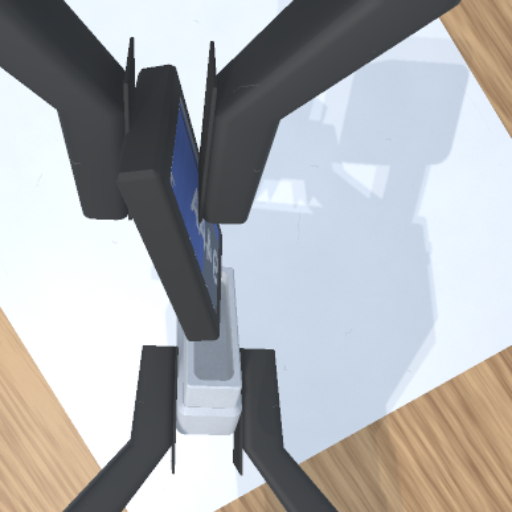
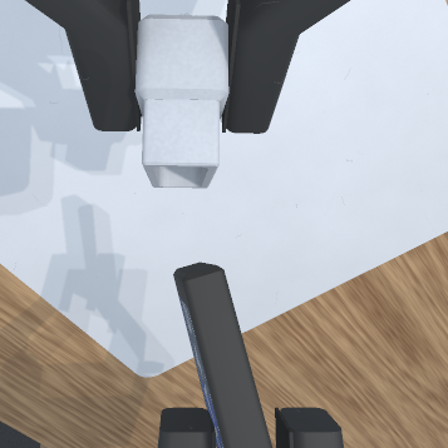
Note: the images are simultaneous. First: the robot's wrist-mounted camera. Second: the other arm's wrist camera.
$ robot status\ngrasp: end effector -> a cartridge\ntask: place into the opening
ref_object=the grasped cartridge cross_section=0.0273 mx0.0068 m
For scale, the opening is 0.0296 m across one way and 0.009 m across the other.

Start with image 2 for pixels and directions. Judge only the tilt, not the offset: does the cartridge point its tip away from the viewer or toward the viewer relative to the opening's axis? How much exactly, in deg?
Toward, 1°

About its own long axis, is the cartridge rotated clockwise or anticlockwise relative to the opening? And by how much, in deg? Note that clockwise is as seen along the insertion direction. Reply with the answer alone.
Clockwise, 4°

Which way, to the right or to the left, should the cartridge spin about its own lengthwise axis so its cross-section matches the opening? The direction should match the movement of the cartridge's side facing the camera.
Left

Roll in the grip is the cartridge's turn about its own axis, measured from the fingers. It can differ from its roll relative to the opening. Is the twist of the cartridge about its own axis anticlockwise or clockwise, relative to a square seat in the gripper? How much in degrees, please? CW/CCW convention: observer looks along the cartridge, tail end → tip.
Clockwise, 4°

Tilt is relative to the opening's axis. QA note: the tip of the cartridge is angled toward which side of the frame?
Left

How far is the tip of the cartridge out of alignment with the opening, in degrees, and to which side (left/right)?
16 degrees, left

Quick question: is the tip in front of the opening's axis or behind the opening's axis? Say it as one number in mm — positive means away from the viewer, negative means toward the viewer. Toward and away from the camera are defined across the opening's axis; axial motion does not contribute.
-1

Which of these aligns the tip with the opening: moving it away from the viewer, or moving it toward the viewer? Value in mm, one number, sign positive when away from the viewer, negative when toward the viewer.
1
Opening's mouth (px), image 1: (212, 321)
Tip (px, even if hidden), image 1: (206, 285)
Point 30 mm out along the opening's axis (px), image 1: (225, 243)
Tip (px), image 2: (194, 267)
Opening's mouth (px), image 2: (180, 178)
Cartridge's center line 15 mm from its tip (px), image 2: (216, 354)
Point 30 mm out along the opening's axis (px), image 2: (177, 351)
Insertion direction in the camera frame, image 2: [0.01, -0.97, 0.26]
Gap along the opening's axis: 16 mm
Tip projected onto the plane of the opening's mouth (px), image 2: (194, 178)
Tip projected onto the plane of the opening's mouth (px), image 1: (201, 323)
